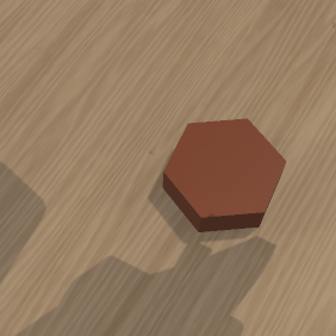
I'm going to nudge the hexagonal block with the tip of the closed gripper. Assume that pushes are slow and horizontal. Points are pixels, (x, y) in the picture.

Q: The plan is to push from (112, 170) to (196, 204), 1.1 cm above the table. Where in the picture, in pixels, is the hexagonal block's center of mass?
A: (223, 174)

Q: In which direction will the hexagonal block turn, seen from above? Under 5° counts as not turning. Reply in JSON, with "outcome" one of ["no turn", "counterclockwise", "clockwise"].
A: {"outcome": "counterclockwise"}
